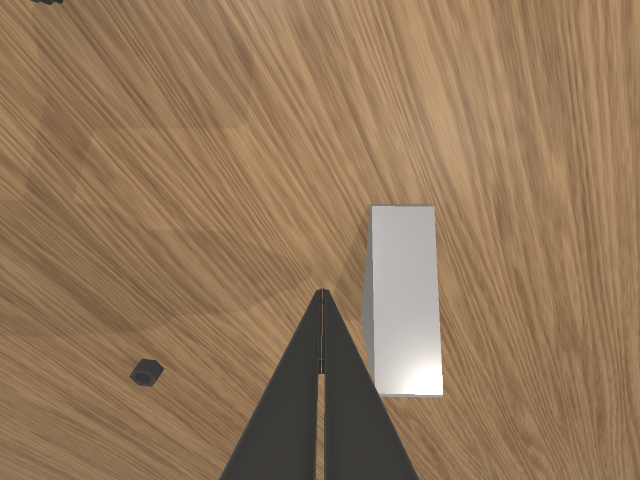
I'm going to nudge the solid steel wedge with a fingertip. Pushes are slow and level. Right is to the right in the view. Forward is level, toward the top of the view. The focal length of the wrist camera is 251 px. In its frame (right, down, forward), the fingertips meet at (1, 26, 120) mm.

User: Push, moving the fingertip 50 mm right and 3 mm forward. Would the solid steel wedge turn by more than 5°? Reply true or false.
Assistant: true

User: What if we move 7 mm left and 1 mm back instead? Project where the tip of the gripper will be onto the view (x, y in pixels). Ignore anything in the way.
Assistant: (308, 295)

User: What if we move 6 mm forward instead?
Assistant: (322, 284)
